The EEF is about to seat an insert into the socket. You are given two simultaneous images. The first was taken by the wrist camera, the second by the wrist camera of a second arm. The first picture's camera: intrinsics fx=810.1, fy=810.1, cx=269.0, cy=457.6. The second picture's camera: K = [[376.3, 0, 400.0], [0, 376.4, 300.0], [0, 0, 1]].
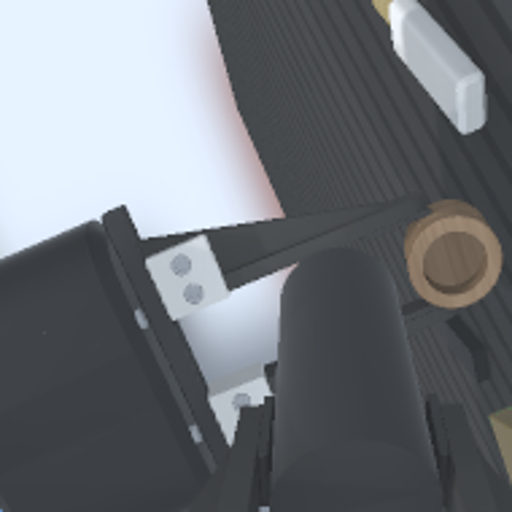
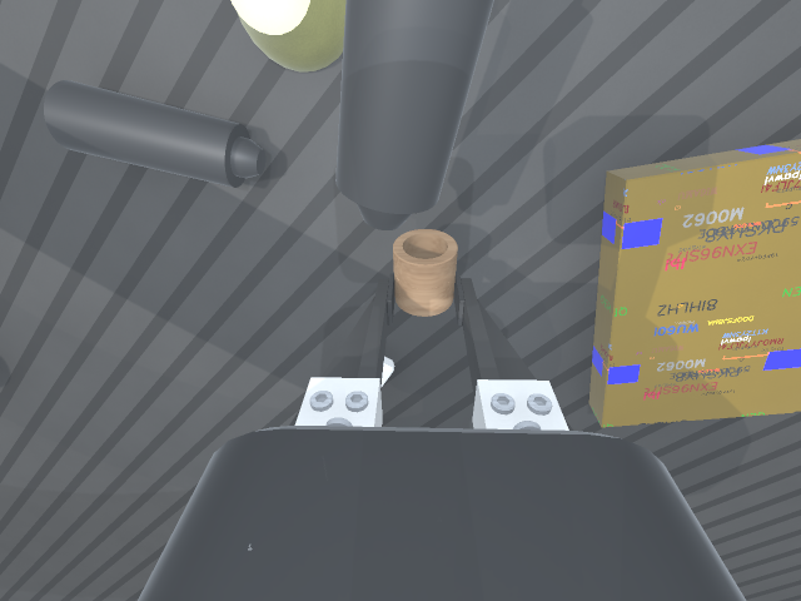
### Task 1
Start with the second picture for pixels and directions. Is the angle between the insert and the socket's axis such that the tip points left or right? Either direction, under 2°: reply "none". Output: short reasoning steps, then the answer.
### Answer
Tip at [382, 219]
30 mm back along its center line: [403, 92]
If it were straight, that would be at [374, 90]
The difference has a component of 29.7 px right
At about 4.88 px/mm, that's 29.7 / 4.88 = 6.1 mm
Its back end leans asin(6.1 / 30) = 12° that way, so its tip points left
Final answer: left

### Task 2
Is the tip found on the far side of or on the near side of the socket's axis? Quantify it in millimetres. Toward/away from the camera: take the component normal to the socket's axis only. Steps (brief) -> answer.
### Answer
The second picture: tip at [382, 219], socket at [425, 245]
The first picture: tip at [336, 283], socket at [455, 263]
Let g be the gap along the axis, d the offset away from the second picture's camera, and s the offset to the right in the second picture
s ≈ -12.6 mm
In the second picture it looks 6.5 mm out along the axis: 0.83 g + 0.56 d + 0.03 s = 6.5
In the first picture it looks -25.1 mm across the axis (right is positive): 1.0 d - 0.06 s = -25.1
Solving: g = 25.7 mm, d = -25.9 mm
Final answer: near side, 25.9 mm

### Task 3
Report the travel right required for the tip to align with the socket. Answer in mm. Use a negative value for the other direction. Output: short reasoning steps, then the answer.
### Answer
Tip at [382, 219], socket at [425, 245]
Gap along the axis ≈ 25.8 mm
Pushed straight in, it lands at [387, 294]
Its miss has a component of 38.1 px left
Scale that way ≈ 3.03 px/mm
Offset = 38.1 / 3.03 = 12.6 mm
Final answer: 12.6

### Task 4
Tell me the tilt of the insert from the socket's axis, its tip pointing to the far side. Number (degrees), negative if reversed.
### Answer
0
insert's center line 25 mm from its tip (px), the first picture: [341, 339]
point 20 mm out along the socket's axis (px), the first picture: [463, 284]
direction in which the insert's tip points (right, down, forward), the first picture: [0.03, -0.62, 0.79]
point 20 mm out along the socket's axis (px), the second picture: [426, 193]
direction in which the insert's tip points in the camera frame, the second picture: [-0.18, 0.72, 0.67]
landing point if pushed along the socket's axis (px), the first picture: [339, 256]

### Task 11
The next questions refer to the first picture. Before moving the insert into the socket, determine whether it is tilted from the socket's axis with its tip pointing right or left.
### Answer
left

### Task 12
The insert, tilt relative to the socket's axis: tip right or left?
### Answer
left
